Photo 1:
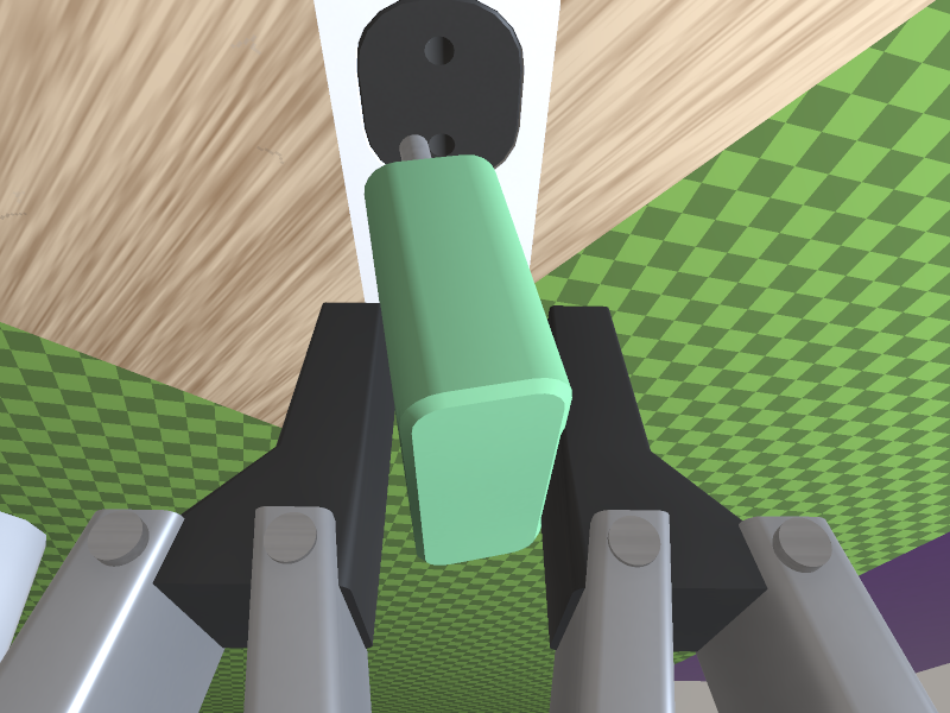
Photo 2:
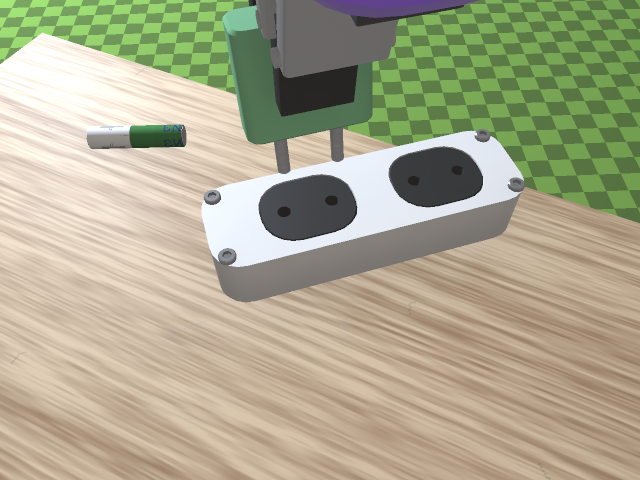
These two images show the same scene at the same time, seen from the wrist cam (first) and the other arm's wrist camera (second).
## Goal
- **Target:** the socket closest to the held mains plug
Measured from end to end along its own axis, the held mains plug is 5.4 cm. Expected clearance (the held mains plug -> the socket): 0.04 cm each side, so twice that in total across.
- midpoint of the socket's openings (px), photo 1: [440, 100]
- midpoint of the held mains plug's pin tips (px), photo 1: [416, 196]
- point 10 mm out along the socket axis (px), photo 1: [441, 132]
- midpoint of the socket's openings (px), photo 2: [308, 206]
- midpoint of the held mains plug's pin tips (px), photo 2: [311, 165]
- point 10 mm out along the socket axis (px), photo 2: [307, 188]
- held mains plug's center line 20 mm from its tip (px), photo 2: [306, 114]
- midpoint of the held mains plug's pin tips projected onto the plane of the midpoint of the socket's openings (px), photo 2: [312, 213]
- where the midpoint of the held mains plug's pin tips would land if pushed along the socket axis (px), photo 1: [418, 104]
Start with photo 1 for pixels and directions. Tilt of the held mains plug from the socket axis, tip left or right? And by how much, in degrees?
left, 9.1°
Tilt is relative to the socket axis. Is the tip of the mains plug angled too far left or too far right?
Too far left
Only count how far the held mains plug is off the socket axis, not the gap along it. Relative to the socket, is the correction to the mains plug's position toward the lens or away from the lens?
Toward the lens
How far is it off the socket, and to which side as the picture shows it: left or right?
4.1 mm to the left
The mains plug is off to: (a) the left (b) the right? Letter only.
a
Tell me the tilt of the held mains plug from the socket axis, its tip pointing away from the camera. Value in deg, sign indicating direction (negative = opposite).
0.6
